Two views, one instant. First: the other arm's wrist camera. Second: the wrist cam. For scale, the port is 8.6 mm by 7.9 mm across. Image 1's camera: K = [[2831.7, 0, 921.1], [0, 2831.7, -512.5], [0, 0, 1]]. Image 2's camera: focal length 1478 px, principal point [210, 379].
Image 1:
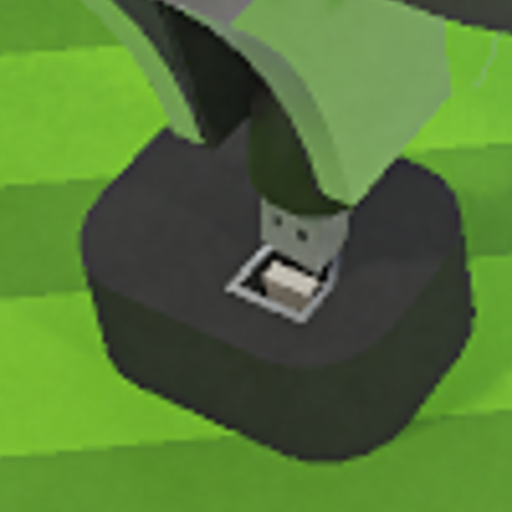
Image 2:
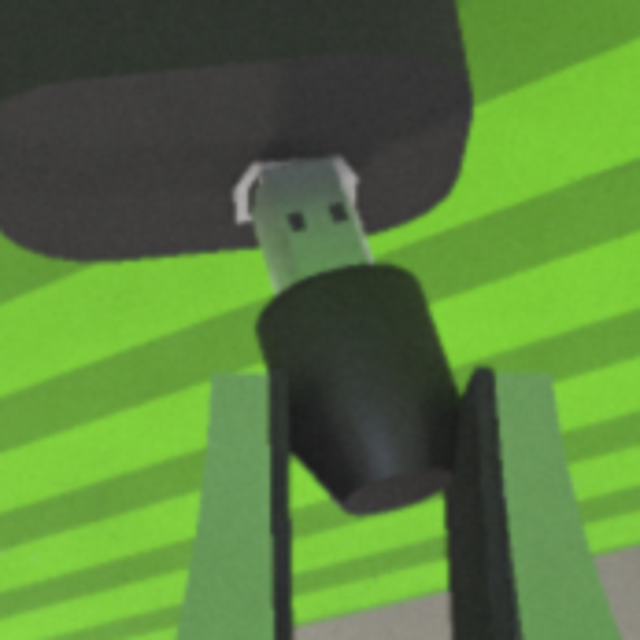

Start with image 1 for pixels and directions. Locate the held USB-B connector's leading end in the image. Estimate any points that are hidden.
[309, 237]
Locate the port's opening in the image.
[290, 274]
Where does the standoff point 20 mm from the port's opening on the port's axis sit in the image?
[267, 156]
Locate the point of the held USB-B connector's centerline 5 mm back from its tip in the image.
[310, 210]
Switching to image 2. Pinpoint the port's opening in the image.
[295, 188]
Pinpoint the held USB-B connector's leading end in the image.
[297, 184]
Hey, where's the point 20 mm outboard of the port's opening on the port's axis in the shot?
[321, 395]
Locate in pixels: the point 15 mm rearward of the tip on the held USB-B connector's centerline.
[345, 334]
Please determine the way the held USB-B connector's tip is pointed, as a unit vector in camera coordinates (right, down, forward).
[-0.24, -0.88, 0.42]
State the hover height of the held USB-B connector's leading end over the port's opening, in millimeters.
1.9 mm
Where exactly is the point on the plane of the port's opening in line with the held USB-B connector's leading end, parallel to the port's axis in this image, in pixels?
[294, 165]
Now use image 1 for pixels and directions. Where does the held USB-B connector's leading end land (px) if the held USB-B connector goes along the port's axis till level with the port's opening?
[311, 248]
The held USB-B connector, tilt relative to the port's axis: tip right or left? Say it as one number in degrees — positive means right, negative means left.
-8
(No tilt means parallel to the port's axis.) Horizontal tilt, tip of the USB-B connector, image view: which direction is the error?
Left
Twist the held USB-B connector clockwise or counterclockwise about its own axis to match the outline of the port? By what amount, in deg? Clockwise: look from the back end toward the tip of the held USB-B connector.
Counterclockwise, 2°
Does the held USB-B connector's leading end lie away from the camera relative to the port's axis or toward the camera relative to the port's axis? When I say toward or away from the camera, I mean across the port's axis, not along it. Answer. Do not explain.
Away
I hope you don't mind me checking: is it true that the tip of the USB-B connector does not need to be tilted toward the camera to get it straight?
No
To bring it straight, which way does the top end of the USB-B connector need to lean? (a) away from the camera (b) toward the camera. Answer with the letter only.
a
